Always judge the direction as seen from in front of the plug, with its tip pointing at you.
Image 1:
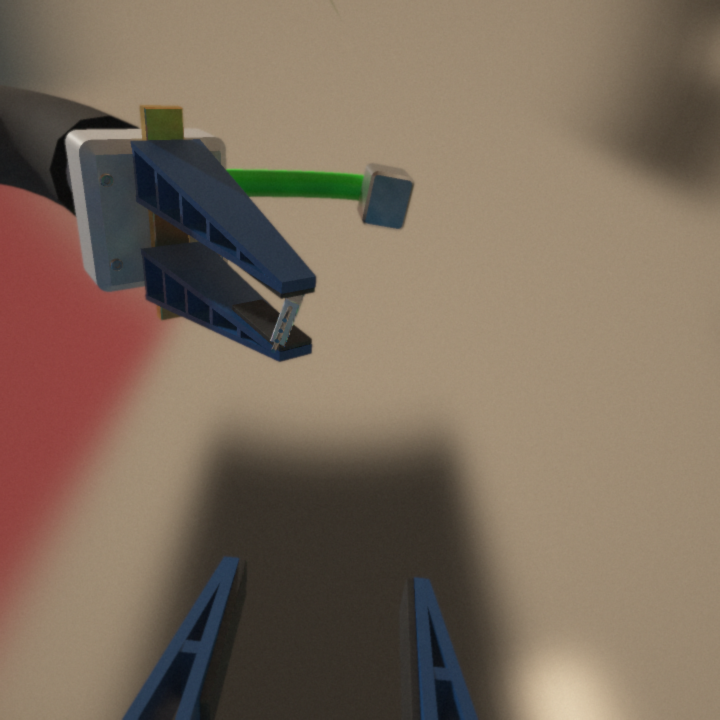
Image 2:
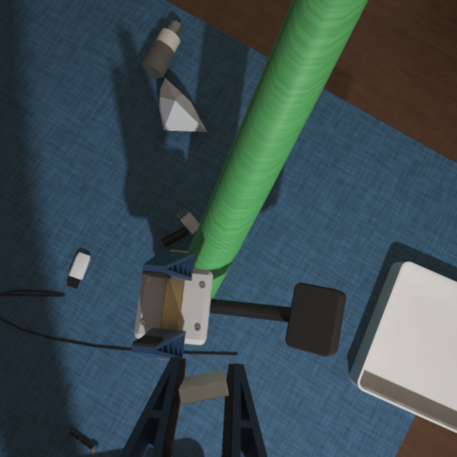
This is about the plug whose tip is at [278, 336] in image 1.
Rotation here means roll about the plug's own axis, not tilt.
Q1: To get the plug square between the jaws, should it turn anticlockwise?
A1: yes
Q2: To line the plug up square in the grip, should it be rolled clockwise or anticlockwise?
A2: anticlockwise
